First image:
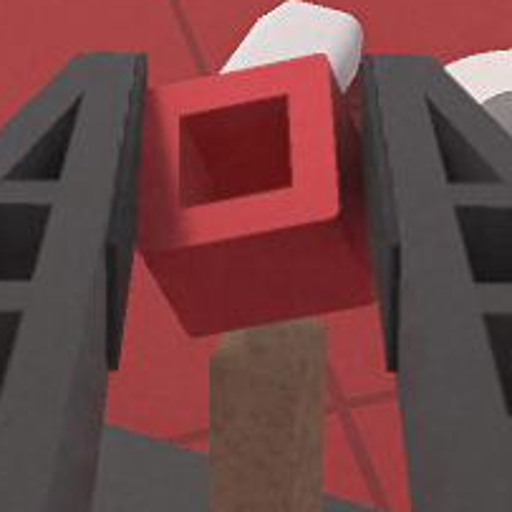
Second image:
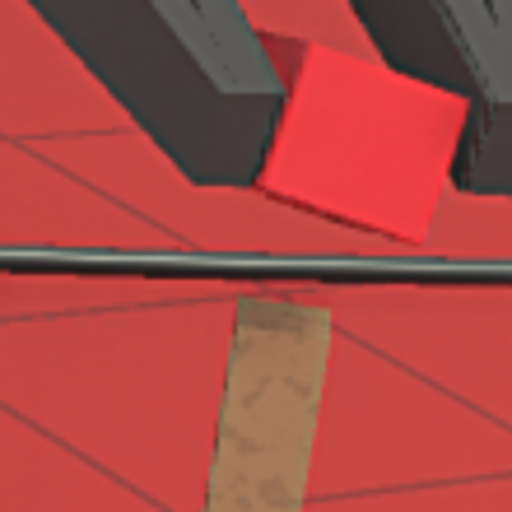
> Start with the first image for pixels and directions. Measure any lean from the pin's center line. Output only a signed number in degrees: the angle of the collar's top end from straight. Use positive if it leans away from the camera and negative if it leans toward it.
-14

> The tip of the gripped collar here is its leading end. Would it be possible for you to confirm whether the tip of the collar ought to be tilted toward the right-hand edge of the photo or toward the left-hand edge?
It ought to be tilted toward the left-hand edge.

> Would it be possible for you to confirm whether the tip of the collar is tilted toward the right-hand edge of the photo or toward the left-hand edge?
It is tilted toward the right-hand edge.

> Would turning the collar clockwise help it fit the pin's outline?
Yes.

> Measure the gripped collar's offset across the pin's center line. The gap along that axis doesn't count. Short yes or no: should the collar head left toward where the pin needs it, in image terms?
Yes

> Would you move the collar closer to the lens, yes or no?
Yes

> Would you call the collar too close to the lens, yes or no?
No
